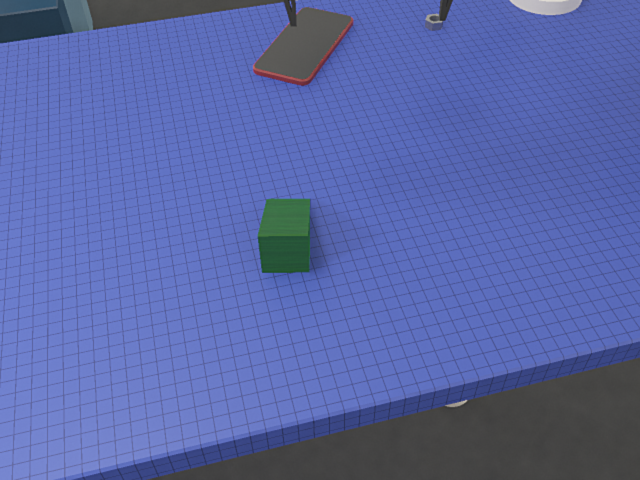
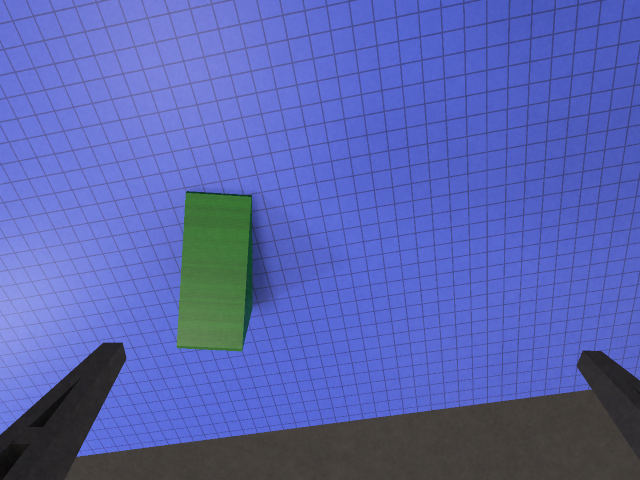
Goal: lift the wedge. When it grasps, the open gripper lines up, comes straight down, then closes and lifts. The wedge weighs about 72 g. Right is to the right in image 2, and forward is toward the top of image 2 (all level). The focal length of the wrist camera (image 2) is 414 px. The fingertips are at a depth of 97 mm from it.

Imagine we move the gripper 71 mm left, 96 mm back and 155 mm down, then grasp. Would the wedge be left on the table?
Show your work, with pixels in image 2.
Open fingertips: [145, 301] and [304, 304]
Their height above the table: 8 mm
Way in: clear.
The fingers overlap it by 35 mm from their tips.
Width at the pads: 38 mm
Once gripped, the pads press on it head-on.
Weight: about 72 g
Center of mass: [218, 281], 21 mm horizontally from the middle of where it's gripped
The pads can hold that.
Answer: No.

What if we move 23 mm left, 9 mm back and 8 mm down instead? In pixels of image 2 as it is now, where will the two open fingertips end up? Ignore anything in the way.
[58, 356] and [466, 363]

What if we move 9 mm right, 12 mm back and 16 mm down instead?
[191, 344] and [569, 350]

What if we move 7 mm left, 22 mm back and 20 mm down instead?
[143, 362] and [497, 368]
